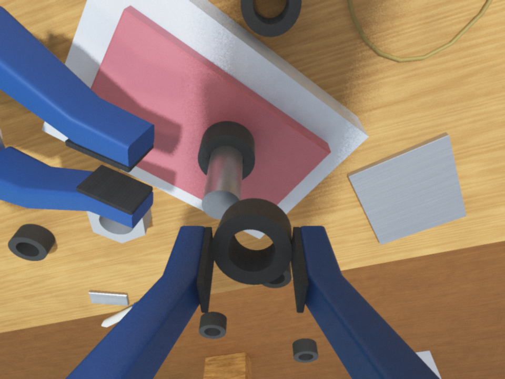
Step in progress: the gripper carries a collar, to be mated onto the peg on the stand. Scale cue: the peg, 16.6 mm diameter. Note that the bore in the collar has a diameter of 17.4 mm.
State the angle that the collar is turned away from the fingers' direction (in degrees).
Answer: 18.5
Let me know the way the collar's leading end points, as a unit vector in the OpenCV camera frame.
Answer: [0.10, -0.36, 0.93]
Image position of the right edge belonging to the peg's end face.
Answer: (240, 206)
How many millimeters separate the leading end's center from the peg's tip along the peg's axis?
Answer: 12 mm
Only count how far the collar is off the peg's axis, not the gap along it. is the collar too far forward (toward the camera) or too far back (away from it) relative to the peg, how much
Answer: too far back, 2 mm
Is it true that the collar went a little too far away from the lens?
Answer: Yes
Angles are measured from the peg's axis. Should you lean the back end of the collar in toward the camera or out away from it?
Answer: away
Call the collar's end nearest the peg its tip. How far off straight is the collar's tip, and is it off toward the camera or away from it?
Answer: 17.1°, away from the camera
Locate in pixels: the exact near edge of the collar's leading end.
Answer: (259, 198)
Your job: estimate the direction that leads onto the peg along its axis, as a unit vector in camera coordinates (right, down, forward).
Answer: [0.00, -0.62, 0.78]
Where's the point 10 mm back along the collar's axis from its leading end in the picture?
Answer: (252, 243)
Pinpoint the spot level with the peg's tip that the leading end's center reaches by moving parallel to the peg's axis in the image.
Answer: (255, 211)
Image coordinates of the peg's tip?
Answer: (221, 205)
